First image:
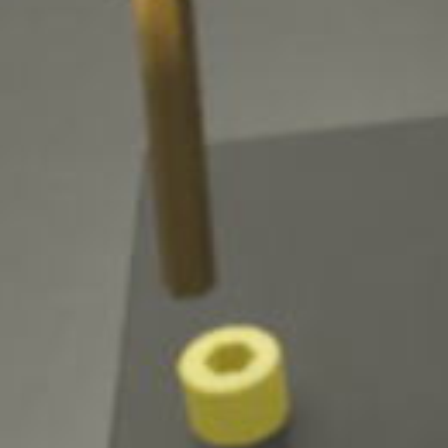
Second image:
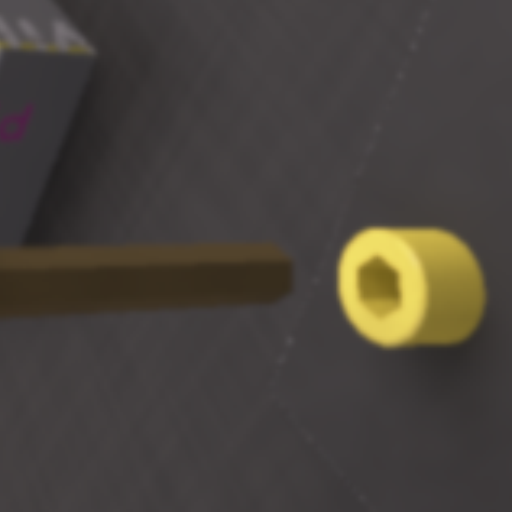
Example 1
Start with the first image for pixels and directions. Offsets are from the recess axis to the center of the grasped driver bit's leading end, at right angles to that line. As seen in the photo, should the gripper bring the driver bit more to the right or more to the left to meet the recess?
It should bring it more to the right.
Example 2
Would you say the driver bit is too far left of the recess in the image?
Yes
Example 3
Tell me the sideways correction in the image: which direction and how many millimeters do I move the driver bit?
Right, 3.1 mm
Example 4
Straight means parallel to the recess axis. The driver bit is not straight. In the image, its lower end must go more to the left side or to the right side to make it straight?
right
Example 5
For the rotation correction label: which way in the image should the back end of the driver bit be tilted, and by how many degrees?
Left, 5°
